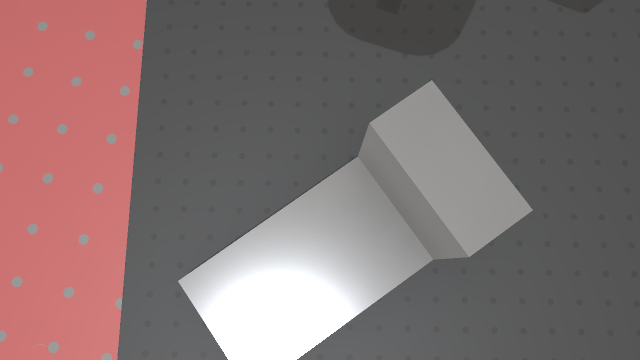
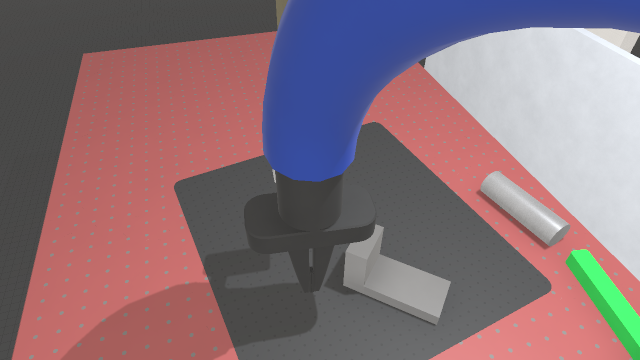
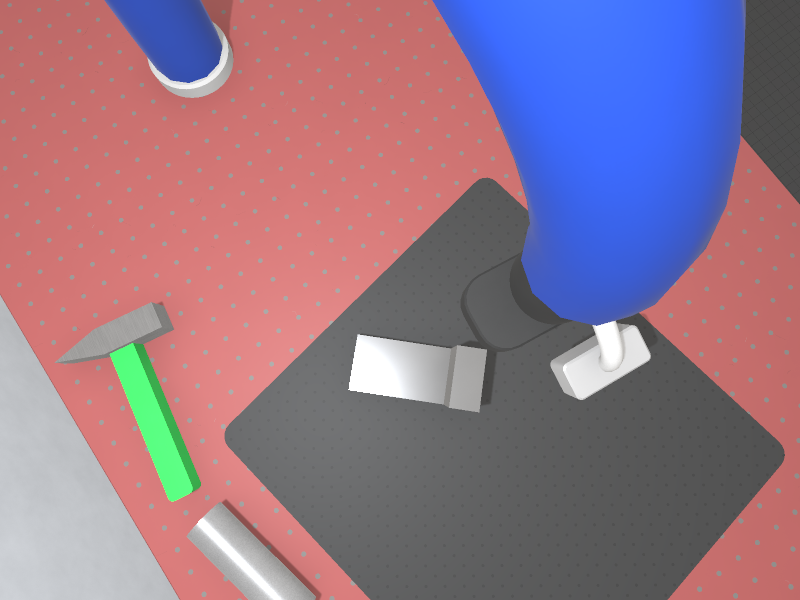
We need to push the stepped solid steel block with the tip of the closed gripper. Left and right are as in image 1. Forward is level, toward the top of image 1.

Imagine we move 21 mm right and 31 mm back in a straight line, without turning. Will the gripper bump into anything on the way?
No
